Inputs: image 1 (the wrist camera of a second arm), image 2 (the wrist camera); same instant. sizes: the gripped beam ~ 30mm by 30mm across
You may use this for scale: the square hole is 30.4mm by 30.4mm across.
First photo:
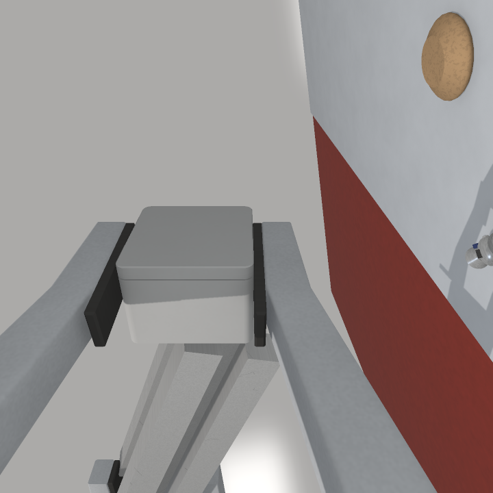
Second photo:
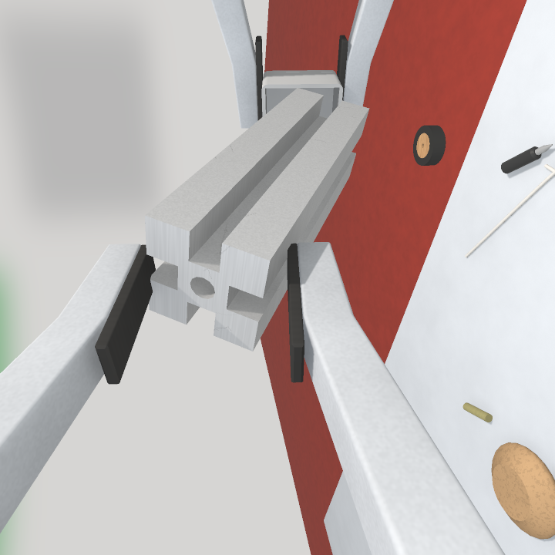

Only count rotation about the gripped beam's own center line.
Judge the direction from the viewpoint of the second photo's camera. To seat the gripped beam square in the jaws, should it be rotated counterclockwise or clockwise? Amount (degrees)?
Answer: counterclockwise, 10°

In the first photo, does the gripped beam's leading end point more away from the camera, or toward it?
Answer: toward
